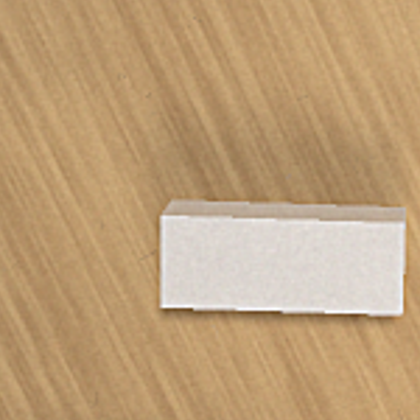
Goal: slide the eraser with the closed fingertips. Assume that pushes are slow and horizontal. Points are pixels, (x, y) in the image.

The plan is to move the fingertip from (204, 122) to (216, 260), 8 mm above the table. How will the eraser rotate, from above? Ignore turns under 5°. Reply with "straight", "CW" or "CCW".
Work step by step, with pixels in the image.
In the image, it goes mostly down.
The center of mass is at (285, 256).
The push's line passes left of the center of mass.
Pushing down, left of the center of mass, turns it counterclockwise.
Answer: CCW
